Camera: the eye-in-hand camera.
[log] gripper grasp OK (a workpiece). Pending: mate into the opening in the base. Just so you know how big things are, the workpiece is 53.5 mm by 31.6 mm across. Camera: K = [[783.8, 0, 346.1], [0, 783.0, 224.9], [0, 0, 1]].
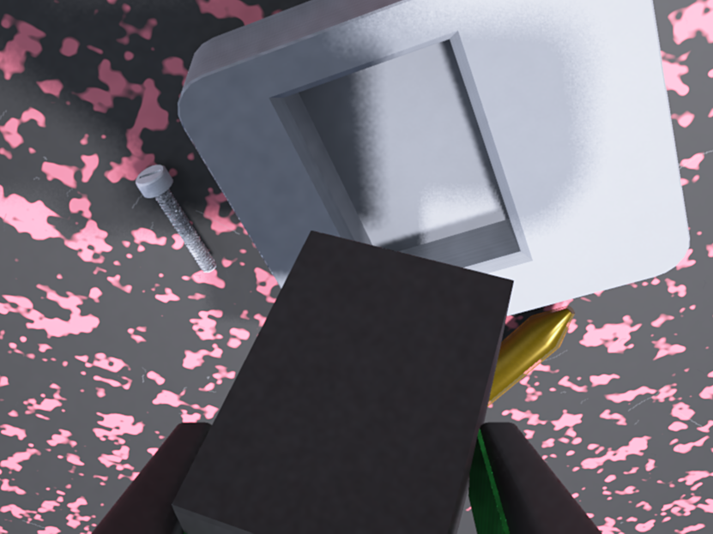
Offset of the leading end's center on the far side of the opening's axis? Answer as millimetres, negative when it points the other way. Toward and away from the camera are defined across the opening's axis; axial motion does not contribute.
6

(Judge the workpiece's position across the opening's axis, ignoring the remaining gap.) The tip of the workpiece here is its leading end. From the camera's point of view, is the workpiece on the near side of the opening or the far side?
The far side.

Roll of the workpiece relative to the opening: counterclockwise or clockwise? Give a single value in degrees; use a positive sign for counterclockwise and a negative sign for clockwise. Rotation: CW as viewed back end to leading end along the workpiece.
-21

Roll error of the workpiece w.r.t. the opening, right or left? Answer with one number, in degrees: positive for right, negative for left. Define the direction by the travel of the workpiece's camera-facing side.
21

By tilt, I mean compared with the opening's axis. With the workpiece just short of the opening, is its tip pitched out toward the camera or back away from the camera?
Out toward the camera

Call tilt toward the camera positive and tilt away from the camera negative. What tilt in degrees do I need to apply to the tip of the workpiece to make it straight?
-8°

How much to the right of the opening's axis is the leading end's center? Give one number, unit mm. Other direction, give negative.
-4

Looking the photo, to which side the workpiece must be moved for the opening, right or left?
Right
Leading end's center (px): [405, 350]
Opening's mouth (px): [411, 185]
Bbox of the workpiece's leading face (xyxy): [314, 230, 511, 445]
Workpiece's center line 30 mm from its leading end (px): [348, 510]
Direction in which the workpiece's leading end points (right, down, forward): [0.33, -0.71, 0.62]
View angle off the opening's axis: 36°
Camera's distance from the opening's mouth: 16.6 cm
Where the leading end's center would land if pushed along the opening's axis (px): [394, 211]
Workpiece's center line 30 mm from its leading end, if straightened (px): [417, 504]
